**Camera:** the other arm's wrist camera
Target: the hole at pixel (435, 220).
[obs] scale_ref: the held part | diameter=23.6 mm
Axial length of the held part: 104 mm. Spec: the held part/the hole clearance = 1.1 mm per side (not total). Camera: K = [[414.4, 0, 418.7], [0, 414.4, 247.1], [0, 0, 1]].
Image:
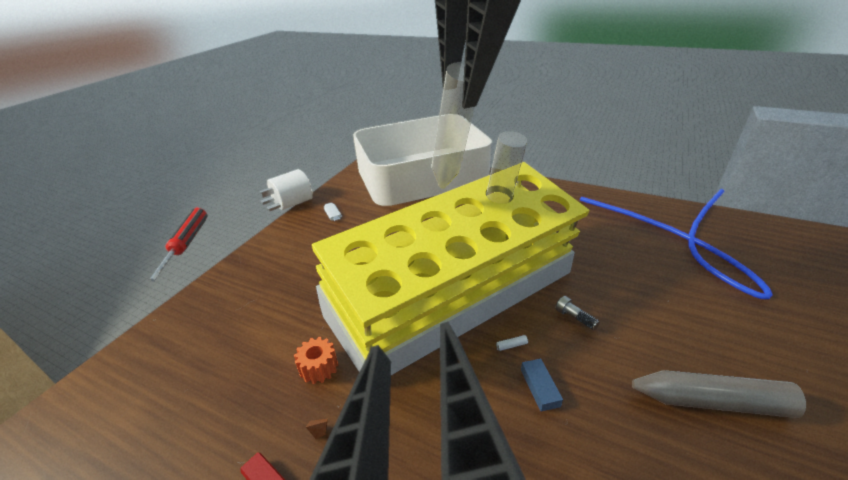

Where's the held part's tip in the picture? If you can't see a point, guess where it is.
[442, 186]
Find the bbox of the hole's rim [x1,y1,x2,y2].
[420, 210, 451, 231]
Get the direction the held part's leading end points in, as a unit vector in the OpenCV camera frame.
[-0.10, 0.60, 0.79]
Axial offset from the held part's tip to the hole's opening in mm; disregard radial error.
16.5 mm
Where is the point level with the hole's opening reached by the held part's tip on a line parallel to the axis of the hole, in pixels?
[440, 201]
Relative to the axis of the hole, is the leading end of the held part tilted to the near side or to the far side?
far side
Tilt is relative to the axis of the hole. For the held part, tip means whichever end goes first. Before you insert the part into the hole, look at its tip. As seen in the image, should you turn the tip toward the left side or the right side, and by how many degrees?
The right side, 3 degrees
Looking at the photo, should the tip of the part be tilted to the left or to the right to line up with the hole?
To the right.
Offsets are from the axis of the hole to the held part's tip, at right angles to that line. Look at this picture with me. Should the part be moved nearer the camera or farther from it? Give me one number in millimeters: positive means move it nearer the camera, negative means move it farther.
+26.2 mm
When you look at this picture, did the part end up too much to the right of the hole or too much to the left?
right
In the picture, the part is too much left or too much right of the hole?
Too much right
